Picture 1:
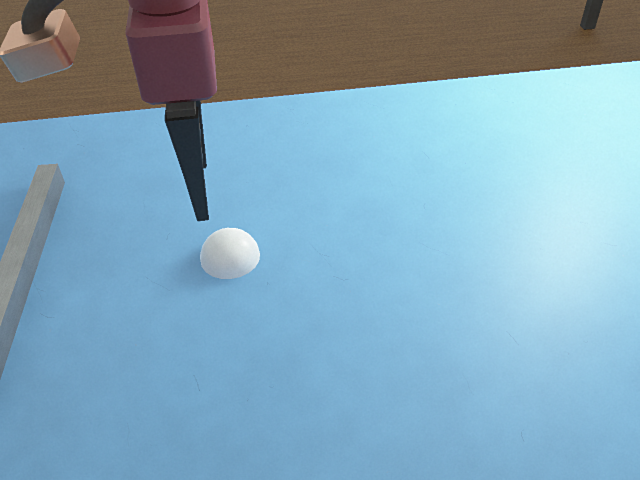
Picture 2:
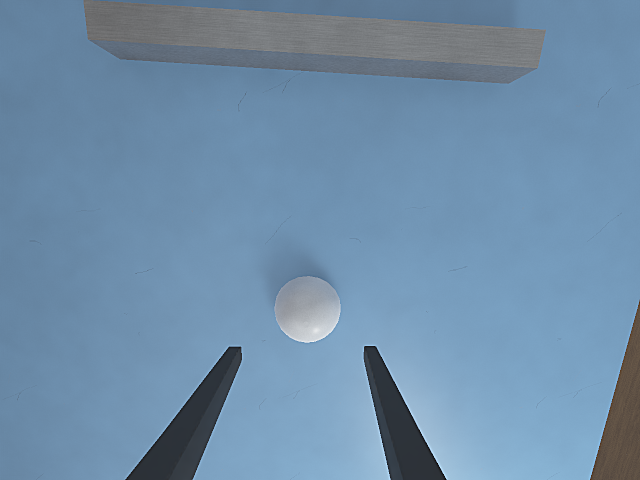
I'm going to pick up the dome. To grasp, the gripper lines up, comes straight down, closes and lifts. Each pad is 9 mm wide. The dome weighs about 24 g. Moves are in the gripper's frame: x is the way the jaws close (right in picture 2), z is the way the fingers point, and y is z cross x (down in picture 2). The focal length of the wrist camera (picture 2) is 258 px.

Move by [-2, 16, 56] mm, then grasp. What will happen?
It slips out of the fingers as they lift.

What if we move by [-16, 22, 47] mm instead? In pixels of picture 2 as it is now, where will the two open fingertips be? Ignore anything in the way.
[240, 338] and [329, 337]

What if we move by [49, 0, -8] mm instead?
[337, 363] and [467, 362]

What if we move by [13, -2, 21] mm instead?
[273, 327] and [379, 326]

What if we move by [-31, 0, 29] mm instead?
[205, 323] and [306, 322]
